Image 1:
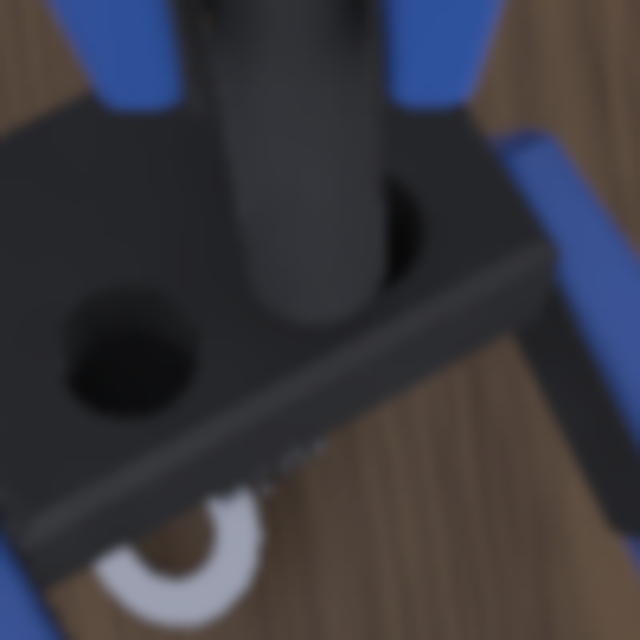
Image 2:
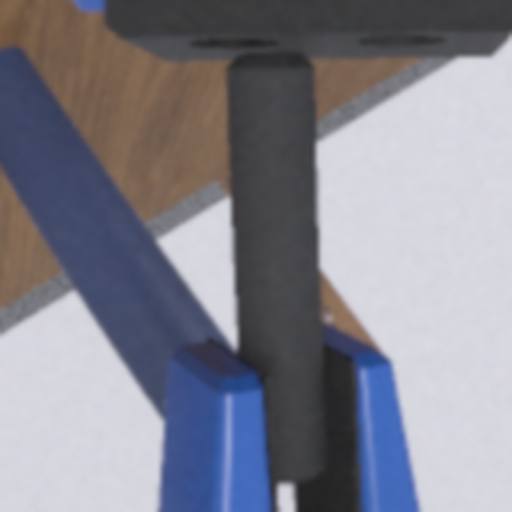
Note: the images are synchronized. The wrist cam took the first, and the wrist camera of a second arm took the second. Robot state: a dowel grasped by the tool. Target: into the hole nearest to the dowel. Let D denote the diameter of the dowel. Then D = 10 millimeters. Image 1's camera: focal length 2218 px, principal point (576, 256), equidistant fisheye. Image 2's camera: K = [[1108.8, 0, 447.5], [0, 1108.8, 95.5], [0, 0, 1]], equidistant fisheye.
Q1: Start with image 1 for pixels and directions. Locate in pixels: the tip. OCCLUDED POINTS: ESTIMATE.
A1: (316, 270)
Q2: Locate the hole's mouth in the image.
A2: (355, 229)
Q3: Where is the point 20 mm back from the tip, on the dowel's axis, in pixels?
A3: (301, 125)
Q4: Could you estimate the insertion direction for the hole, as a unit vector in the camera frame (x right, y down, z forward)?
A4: [-0.14, 0.36, 0.92]
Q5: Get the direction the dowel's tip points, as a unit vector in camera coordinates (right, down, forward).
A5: [-0.05, 0.47, 0.88]
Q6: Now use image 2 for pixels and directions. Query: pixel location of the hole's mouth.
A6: (233, 43)
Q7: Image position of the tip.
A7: (270, 53)
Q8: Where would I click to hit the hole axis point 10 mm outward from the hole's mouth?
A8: (233, 132)
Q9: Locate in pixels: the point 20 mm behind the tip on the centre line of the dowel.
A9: (275, 231)
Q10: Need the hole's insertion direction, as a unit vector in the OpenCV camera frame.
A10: [-0.02, -1.00, 0.07]
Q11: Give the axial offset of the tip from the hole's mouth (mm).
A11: 1
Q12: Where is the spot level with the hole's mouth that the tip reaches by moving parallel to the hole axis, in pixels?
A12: (270, 41)
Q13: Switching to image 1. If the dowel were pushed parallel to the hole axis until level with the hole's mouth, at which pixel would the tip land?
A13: (316, 277)
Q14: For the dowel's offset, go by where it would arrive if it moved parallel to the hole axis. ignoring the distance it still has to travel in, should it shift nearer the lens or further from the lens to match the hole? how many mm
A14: further from the lens, 4 mm
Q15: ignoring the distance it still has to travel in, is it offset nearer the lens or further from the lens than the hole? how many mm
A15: nearer the lens, 4 mm
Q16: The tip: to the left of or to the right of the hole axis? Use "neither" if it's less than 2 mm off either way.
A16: Left
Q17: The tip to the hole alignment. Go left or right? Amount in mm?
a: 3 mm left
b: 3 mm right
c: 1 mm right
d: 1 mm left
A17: b
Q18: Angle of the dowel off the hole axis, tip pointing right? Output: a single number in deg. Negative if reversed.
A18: 5
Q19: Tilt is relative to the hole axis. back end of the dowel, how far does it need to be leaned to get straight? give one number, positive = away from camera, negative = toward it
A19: -7°
